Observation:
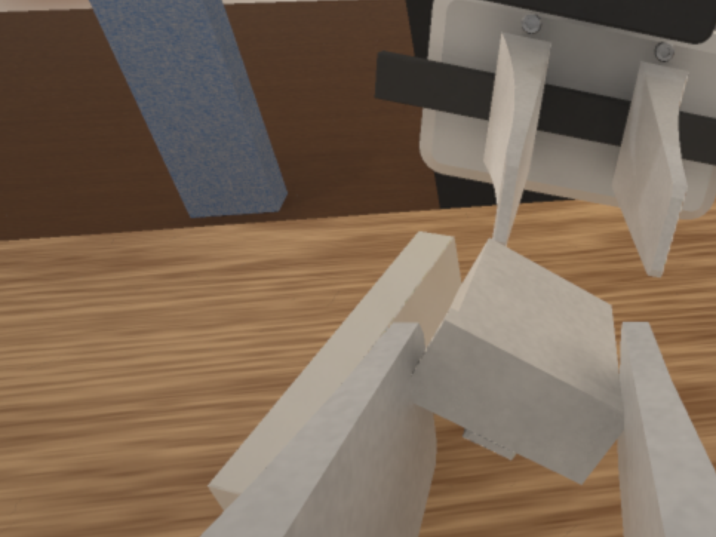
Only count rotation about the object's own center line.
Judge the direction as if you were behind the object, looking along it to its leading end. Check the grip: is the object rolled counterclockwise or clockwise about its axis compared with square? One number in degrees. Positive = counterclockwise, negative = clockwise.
-31
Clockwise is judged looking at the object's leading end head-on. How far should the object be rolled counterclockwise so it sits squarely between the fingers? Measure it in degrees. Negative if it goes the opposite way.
-31
